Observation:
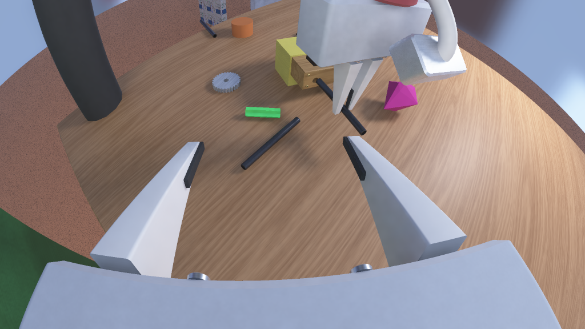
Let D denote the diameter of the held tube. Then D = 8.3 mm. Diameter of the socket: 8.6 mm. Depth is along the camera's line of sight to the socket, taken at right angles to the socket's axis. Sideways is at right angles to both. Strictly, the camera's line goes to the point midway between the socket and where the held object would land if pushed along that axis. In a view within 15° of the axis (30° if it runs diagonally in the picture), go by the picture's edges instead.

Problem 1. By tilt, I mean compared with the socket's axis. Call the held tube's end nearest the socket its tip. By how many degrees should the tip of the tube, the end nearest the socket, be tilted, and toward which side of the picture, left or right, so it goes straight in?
2° to the right

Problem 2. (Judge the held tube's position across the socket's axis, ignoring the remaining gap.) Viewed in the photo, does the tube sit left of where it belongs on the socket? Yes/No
No

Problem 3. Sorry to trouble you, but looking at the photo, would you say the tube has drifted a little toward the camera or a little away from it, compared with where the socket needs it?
toward

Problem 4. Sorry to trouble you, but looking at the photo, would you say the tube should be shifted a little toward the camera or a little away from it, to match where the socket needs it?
away

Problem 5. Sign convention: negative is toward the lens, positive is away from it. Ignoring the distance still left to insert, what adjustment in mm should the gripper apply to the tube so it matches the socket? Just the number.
4
